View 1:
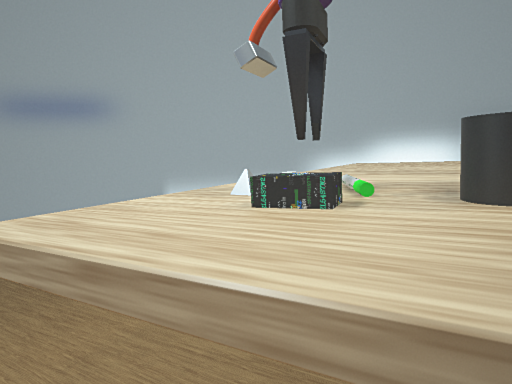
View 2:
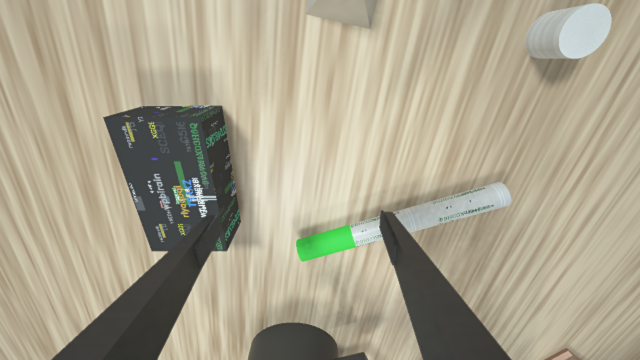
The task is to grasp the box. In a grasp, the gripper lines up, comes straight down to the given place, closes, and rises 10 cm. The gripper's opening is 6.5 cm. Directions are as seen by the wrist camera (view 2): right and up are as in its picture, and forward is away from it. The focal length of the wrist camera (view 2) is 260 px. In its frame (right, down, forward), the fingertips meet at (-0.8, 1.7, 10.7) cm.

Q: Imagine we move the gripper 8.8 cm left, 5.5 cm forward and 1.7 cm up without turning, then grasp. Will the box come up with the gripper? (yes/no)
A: no

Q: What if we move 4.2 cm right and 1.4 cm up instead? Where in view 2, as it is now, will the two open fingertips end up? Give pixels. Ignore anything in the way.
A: (323, 187) and (482, 184)

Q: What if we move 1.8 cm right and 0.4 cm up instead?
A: (264, 213) and (422, 210)

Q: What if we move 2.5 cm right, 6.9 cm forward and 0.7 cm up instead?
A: (297, 195) and (393, 193)
